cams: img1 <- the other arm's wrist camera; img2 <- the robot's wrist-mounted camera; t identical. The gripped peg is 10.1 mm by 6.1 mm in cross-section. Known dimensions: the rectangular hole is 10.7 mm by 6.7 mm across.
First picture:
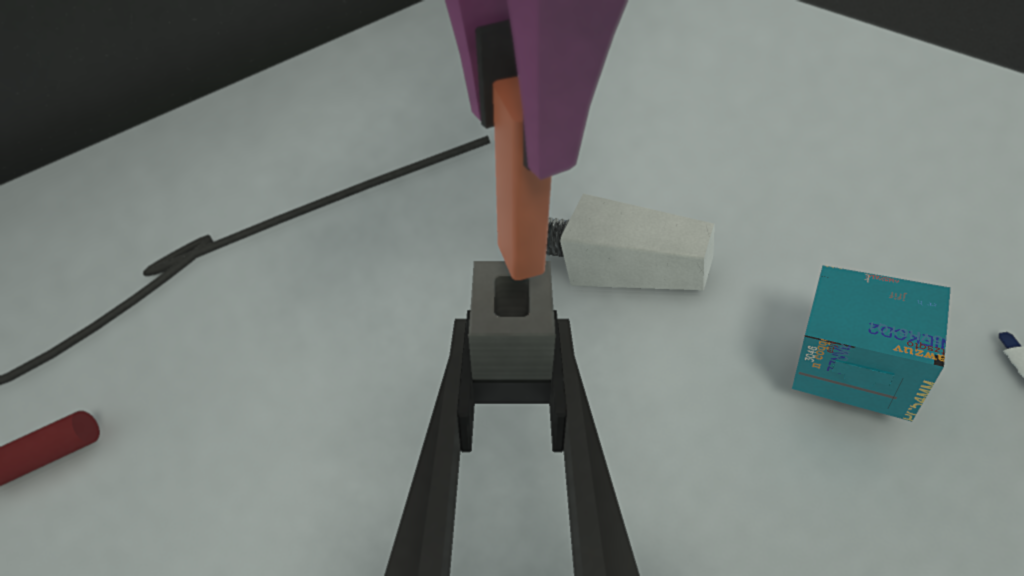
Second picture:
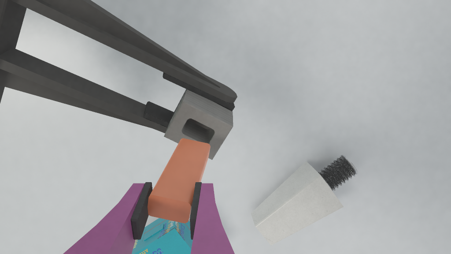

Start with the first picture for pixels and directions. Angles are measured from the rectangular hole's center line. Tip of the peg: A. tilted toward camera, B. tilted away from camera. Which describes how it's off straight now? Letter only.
B
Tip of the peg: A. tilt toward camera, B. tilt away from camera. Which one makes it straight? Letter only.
A
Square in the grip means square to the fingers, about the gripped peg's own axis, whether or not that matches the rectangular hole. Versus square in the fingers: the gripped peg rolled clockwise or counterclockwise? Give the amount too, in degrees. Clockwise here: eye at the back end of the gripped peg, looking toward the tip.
11° clockwise
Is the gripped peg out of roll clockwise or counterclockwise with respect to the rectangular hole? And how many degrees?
19° counterclockwise
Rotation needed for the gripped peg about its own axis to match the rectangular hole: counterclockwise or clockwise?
clockwise
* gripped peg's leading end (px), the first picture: (520, 256)
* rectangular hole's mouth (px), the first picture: (511, 294)
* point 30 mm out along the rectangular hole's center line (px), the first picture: (511, 159)
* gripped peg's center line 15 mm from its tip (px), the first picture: (522, 193)
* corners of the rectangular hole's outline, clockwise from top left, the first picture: (494, 274), (529, 274), (530, 316), (493, 316)
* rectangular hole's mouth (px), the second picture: (198, 132)
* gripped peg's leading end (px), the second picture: (194, 149)
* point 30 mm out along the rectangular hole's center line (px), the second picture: (188, 181)
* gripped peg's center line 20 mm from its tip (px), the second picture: (180, 181)
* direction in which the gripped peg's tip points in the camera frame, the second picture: [0.10, -0.37, 0.92]
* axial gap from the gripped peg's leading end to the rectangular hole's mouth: 9.6 mm
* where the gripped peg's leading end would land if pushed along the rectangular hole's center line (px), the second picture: (197, 136)
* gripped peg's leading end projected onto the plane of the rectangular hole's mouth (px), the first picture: (520, 293)
